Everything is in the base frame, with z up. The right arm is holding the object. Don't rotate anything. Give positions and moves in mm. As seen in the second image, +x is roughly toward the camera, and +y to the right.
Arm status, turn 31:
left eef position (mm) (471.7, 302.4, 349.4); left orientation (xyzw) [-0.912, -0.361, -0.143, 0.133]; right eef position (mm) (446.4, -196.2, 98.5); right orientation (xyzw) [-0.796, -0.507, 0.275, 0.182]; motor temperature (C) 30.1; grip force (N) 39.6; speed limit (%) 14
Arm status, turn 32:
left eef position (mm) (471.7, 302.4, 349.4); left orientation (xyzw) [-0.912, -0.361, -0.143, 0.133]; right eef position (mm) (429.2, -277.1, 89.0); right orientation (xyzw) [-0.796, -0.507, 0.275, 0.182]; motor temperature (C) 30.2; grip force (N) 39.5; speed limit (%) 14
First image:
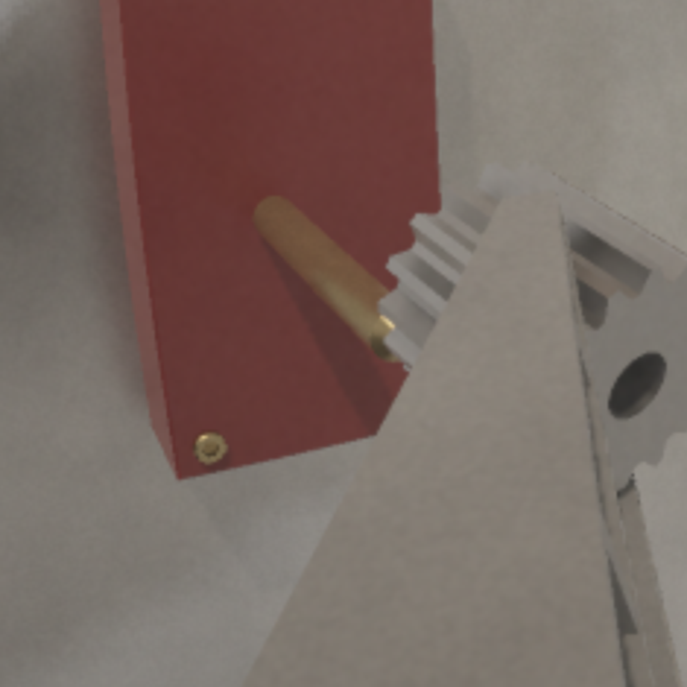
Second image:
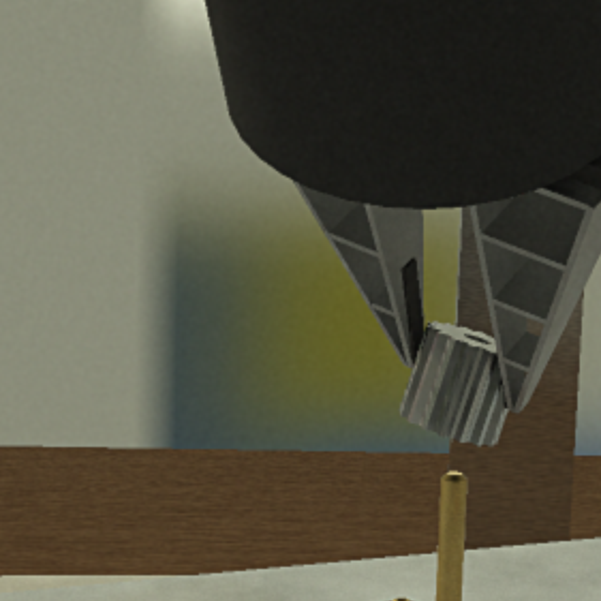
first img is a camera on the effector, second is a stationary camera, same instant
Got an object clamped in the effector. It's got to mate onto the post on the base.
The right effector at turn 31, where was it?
(446.4, -196.2, 98.5)

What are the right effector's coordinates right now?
(429.2, -277.1, 89.0)
